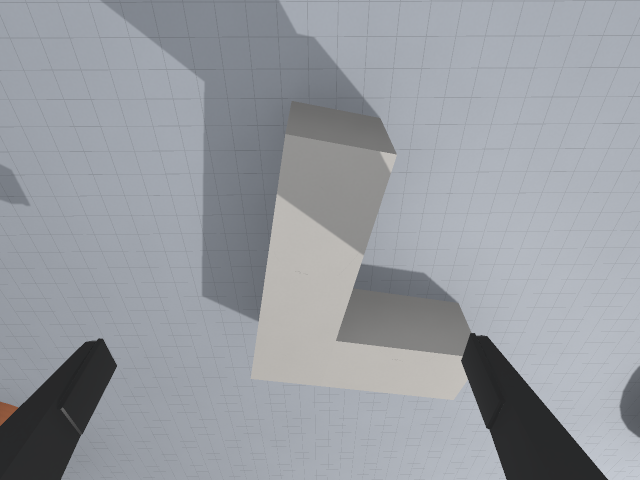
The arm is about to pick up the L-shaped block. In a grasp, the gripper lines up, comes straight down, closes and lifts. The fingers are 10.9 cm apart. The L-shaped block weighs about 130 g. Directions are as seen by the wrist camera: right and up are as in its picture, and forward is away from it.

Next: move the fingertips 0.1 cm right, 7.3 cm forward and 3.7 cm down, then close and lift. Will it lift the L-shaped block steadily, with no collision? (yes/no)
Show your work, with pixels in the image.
Open fingertips: (194, 381) and (410, 378)
Their height above the table: 0.9 cm
Way in: clear.
Between the pads: nothing. They close 1.1 cm to the side of it.
Answer: no
